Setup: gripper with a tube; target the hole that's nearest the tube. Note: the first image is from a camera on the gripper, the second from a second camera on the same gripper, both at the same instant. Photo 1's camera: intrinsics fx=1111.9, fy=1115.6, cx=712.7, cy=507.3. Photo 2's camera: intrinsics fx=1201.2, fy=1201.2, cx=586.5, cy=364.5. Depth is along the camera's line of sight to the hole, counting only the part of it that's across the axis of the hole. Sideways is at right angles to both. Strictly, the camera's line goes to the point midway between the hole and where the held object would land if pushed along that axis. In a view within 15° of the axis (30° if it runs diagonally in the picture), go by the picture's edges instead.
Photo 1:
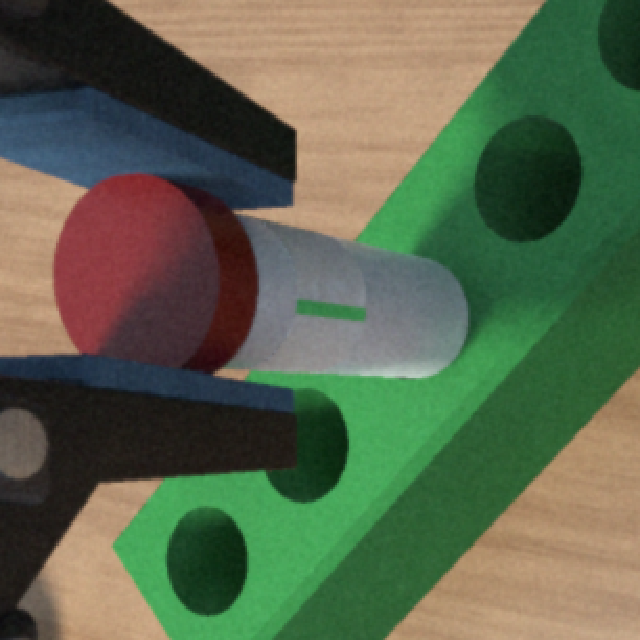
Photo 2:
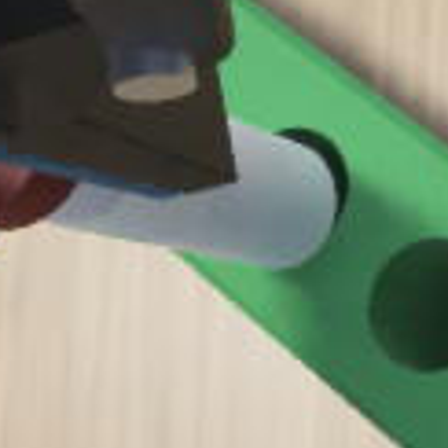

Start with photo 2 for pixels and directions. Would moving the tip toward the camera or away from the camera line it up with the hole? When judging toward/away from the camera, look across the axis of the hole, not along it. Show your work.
Photo 2: tip at [284, 207], hole at [288, 190]
Photo 1: tip at [419, 318], hole at [409, 318]
Let g be the gap along the axis, d the offset away from photo 2's camera, and s the offset downward in photo 2
s ≈ 2.0 mm
In photo 2 it looks -0.6 mm out along the axis: 0.56 g + 0.83 d - 0.01 s = -0.6
In photo 1 it looks -0.3 mm across the axis (down is positive): 0.9 d + 0.44 s = -0.3
Solving: g = 0.9 mm, d = -1.3 mm
Answer: away

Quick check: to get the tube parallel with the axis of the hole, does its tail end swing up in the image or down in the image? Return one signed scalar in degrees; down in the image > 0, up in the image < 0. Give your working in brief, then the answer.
Tip at [284, 207]
10 mm back along its center line: [233, 191]
If it were straight, that would be at [238, 180]
The difference has a component of 12.3 px down in the image
At about 9.07 px/mm, that's 12.3 / 9.07 = 1.4 mm
Its tail end leans asin(1.4 / 10) = 8° that way, so its tip points up in the image
Answer: -8
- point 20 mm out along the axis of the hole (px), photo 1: [296, 291]
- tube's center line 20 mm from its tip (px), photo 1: [322, 304]
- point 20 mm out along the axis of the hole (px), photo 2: [192, 131]
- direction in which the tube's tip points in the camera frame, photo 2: [0.33, 0.04, 0.94]
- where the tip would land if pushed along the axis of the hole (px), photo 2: [288, 209]
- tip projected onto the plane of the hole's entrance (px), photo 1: [425, 319]
